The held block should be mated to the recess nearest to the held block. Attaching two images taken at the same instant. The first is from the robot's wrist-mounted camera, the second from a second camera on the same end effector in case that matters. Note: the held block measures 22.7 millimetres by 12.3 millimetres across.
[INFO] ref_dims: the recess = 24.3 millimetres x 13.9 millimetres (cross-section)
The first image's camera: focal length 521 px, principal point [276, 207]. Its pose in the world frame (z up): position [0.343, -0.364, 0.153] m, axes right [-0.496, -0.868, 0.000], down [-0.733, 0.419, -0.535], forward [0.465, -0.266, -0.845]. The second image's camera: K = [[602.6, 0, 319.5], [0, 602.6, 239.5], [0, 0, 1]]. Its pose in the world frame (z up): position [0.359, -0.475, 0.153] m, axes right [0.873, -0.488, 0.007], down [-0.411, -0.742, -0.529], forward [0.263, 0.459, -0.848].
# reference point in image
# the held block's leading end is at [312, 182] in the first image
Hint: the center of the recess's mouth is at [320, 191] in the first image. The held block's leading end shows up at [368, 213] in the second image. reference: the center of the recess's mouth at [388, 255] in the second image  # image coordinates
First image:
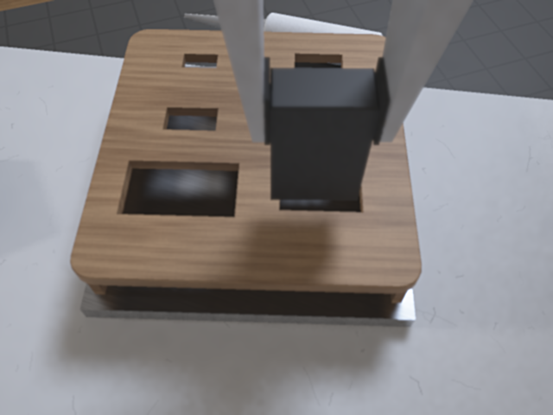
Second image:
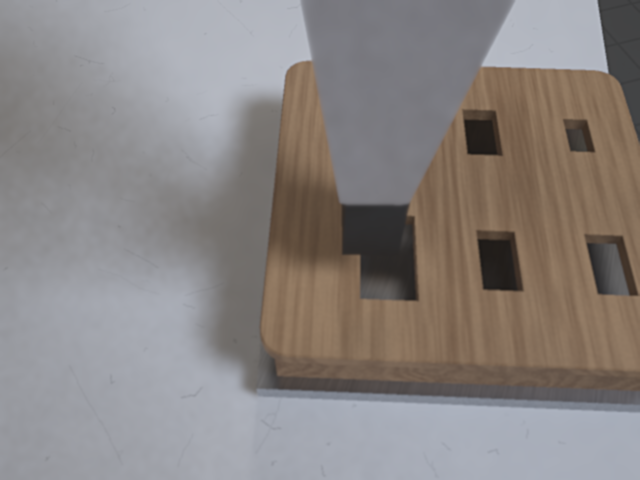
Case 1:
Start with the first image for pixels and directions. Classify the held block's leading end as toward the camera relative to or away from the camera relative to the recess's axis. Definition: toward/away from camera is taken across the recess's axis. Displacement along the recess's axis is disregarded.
Toward
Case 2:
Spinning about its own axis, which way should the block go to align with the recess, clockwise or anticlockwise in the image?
It should go clockwise.
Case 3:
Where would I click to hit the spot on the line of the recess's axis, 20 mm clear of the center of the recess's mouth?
[326, 148]
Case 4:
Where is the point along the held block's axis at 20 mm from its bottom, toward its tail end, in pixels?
[318, 133]
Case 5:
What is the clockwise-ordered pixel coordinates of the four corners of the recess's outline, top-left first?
[280, 171], [360, 173], [363, 212], [279, 210]
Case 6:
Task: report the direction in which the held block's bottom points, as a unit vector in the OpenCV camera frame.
[-0.01, 0.53, 0.85]
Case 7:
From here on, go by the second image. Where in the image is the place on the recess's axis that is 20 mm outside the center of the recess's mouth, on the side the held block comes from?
[397, 209]
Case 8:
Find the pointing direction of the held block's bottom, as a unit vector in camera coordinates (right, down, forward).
[-0.01, 0.52, 0.85]
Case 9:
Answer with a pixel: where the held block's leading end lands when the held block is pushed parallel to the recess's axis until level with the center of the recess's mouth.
[364, 243]
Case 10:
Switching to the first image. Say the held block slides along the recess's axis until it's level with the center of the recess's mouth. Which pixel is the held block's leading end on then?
[310, 208]
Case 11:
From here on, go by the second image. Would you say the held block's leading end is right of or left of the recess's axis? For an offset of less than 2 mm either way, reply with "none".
Left
